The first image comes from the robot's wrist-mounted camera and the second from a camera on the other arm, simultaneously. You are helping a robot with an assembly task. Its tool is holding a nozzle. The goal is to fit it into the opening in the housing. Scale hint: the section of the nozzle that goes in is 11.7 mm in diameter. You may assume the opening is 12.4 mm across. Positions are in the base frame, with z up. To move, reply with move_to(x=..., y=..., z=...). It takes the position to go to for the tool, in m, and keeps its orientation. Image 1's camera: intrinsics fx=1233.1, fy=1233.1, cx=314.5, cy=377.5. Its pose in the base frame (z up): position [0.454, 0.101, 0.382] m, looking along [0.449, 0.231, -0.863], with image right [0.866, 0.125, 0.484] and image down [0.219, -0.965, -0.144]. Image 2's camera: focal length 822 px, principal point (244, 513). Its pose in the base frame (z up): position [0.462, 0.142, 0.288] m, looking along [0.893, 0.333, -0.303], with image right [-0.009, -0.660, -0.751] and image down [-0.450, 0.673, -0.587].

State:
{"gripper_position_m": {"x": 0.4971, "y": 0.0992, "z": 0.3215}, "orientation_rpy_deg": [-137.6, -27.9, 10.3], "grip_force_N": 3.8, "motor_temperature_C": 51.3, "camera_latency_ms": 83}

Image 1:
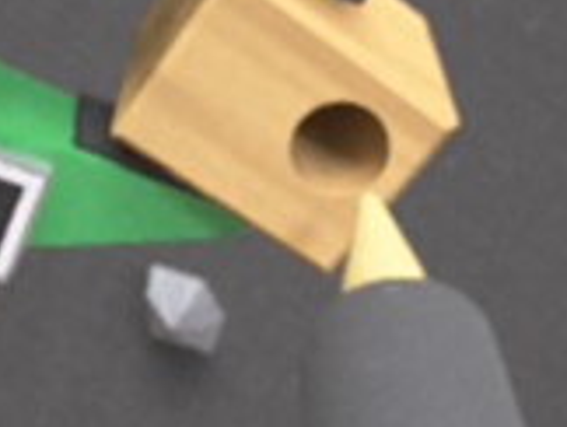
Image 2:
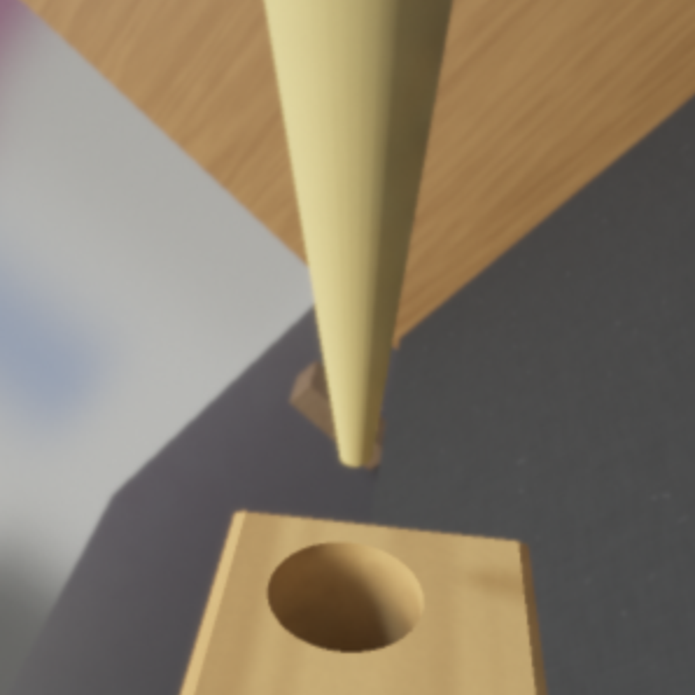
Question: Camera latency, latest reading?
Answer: 83 ms
